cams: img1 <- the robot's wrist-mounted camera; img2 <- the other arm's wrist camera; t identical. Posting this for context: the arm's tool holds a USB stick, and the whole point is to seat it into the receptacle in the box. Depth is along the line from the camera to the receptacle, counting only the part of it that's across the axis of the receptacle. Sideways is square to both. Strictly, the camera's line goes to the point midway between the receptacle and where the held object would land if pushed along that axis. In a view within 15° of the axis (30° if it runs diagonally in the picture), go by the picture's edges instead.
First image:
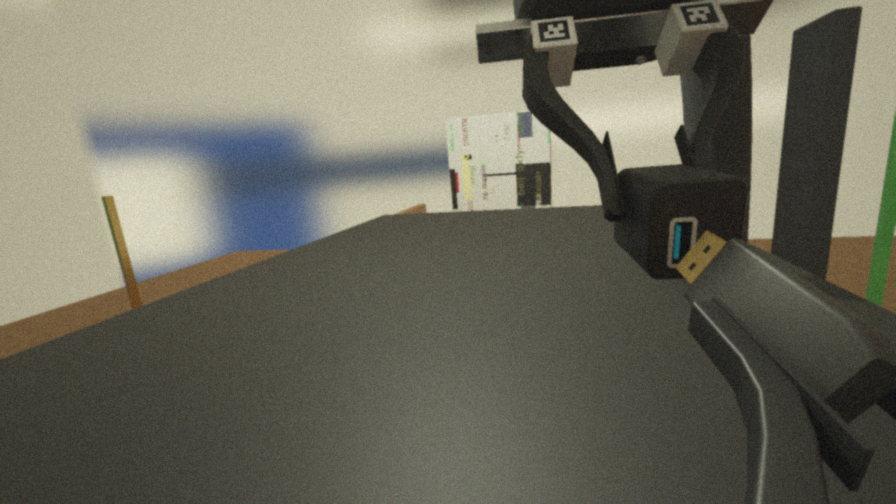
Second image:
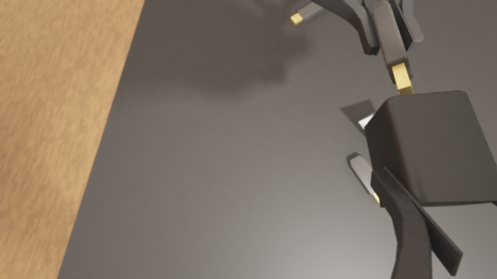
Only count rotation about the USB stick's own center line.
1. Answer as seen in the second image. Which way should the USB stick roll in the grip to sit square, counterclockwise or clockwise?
clockwise
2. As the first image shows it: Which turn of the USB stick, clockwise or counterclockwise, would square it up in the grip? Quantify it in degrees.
31 degrees counterclockwise
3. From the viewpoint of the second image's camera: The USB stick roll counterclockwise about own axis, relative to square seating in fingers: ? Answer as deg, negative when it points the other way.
31
